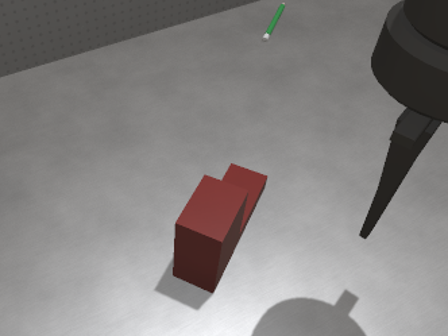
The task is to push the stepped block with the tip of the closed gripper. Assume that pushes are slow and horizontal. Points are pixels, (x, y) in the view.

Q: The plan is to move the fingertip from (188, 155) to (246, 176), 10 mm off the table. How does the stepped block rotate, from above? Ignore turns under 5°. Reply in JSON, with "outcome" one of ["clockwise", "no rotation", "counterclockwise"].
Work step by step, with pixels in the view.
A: In the view, it goes mostly right.
The center of mass is at (215, 226). Projected to the push's height, it's at (213, 239).
The push's line passes above the center of mass.
Pushing right, above the center of mass, turns it clockwise.
Answer: {"outcome": "clockwise"}
